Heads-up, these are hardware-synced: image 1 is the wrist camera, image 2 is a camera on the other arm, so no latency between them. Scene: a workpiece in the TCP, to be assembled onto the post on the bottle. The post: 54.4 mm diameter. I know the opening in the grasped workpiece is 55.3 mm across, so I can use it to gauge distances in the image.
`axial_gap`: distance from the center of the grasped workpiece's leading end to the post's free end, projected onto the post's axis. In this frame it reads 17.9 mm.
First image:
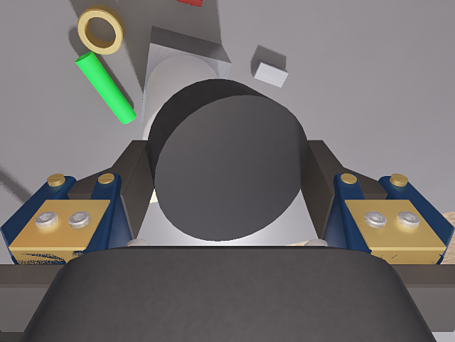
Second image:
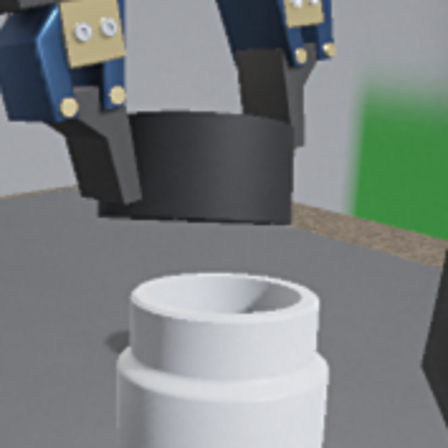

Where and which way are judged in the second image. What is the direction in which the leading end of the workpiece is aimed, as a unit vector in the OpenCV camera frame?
[-0.04, 0.99, 0.12]
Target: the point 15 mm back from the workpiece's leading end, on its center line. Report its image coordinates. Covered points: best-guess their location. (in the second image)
[196, 172]
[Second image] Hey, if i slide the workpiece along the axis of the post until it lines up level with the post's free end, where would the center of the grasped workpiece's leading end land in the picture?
[193, 277]
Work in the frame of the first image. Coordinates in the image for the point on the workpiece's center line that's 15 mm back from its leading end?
[225, 160]
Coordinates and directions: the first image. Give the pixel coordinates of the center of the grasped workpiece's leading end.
[215, 146]
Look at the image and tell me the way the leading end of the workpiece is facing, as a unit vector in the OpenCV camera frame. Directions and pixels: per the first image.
[-0.32, -0.45, 0.84]
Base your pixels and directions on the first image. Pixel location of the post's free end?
[200, 164]
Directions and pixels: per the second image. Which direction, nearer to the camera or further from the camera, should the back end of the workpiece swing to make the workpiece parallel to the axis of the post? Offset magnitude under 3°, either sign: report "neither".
nearer
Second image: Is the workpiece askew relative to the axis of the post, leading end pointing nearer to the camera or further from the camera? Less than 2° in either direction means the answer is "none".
nearer
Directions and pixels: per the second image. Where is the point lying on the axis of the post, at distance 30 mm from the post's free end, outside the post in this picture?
[228, 189]
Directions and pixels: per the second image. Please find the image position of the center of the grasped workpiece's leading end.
[194, 220]
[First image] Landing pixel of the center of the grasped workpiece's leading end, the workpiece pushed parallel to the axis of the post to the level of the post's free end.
[209, 129]
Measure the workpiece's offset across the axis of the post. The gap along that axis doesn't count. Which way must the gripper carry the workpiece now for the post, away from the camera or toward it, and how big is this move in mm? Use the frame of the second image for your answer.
Toward the camera, 19.6 mm.
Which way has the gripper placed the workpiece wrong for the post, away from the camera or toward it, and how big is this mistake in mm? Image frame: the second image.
Away from the camera, 19.6 mm.
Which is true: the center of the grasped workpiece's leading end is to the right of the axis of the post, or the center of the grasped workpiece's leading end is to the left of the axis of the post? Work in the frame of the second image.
left
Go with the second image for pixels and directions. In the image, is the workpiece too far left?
Yes
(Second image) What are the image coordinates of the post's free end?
[225, 293]
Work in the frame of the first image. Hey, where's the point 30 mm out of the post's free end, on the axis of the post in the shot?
[207, 200]
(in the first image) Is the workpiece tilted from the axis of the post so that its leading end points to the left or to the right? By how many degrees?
8° left
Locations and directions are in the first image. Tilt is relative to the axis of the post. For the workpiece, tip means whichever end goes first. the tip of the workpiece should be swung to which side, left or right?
right
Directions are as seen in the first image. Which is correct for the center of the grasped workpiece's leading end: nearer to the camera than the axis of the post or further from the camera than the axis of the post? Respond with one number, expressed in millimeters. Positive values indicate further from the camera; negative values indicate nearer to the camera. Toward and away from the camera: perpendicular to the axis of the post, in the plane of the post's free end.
-19.7
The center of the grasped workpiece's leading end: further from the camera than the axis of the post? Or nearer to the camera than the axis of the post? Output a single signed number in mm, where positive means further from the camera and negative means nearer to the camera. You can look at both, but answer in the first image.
-19.7
